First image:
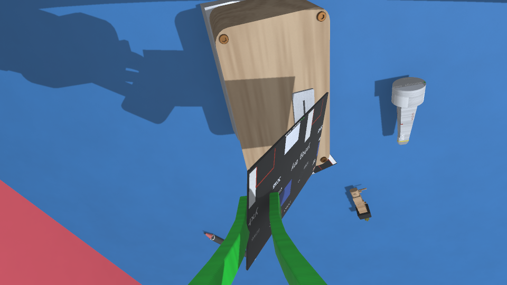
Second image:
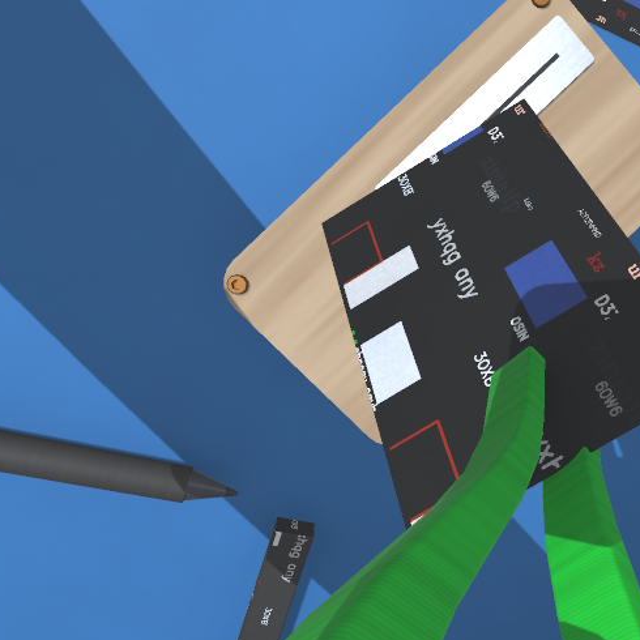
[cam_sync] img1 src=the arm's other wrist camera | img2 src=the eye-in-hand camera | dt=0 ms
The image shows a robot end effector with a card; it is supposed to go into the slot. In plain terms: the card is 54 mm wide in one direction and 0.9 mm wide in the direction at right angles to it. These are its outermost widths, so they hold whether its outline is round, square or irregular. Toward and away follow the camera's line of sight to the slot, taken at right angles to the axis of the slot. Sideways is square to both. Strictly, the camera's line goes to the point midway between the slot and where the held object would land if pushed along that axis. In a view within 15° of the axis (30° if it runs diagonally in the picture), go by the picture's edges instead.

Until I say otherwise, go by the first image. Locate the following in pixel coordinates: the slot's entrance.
(305, 131)
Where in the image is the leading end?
(320, 133)
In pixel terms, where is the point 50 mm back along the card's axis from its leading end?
(286, 177)
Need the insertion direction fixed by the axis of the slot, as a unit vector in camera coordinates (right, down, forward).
[-0.18, -0.58, 0.79]
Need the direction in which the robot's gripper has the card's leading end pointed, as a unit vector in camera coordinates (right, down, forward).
[0.51, -0.44, 0.74]
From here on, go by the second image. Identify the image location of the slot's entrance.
(485, 123)
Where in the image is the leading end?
(422, 162)
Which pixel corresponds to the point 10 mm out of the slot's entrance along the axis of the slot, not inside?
(485, 116)
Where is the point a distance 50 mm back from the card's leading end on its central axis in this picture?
(491, 306)
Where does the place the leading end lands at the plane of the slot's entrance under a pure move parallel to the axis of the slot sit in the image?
(431, 177)
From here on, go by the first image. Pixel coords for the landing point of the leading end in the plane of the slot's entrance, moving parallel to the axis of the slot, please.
(303, 108)
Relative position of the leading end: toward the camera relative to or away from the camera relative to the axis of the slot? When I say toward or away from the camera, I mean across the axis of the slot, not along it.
toward
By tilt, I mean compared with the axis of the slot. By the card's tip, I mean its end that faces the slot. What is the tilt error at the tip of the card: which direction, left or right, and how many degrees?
Right, 31°
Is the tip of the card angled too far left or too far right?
Too far right
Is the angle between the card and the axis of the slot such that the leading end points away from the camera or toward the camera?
away
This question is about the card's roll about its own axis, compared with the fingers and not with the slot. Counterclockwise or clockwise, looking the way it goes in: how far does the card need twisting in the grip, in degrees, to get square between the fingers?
counterclockwise, 14 degrees
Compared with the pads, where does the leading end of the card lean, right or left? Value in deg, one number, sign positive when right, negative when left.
28
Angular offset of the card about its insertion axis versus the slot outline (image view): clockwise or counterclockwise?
clockwise
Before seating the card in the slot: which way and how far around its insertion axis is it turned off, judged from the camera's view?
clockwise 10°
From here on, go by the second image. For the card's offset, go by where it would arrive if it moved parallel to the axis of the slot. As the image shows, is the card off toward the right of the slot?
No
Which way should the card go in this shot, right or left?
It should go right.
